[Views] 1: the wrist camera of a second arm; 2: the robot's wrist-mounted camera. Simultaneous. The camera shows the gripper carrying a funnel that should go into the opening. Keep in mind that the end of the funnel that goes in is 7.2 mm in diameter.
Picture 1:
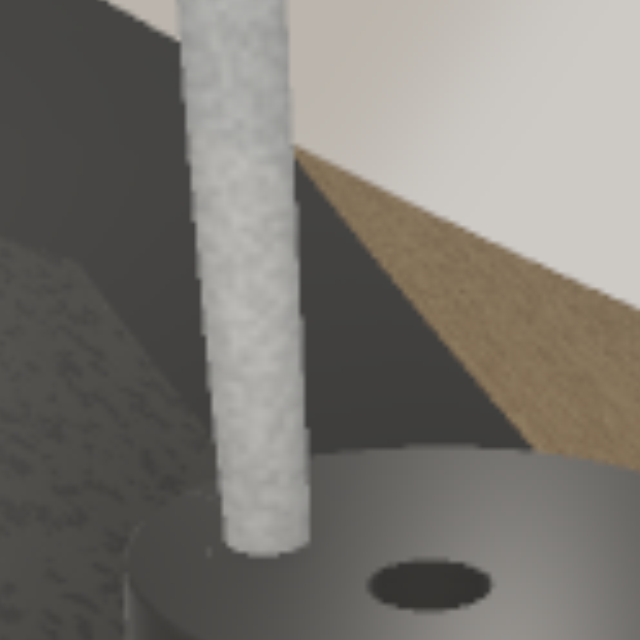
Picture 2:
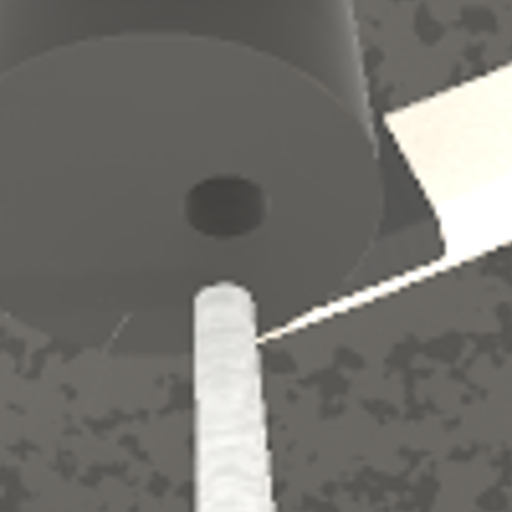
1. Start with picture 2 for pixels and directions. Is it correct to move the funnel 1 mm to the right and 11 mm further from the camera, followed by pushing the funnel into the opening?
No. That move goes the wrong way. Tilt the funnel's rear end 3 deg nearer to the camera, pivoting on its tip. Shift the funnel 1 mm to the right and 11 mm nearer to the camera. Then slide it straight in.
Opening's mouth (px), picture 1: (429, 584)
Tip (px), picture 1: (268, 537)
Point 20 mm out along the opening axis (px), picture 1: (434, 308)
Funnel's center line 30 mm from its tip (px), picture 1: (238, 117)
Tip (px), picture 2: (223, 302)
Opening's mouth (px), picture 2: (225, 207)
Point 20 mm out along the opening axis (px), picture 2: (232, 370)
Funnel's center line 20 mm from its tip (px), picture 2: (233, 473)
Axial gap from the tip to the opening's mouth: 2 mm
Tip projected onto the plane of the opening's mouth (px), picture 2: (222, 285)
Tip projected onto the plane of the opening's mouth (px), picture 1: (268, 567)

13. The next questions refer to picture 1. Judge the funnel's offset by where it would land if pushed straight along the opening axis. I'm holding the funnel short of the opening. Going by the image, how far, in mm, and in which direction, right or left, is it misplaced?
11 mm, left

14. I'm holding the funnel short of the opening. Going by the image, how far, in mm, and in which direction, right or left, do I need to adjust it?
11 mm, right

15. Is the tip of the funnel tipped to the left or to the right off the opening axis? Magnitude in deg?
Right, 3 deg

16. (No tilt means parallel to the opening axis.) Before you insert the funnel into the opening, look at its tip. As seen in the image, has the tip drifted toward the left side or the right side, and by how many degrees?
The right side, 3 degrees
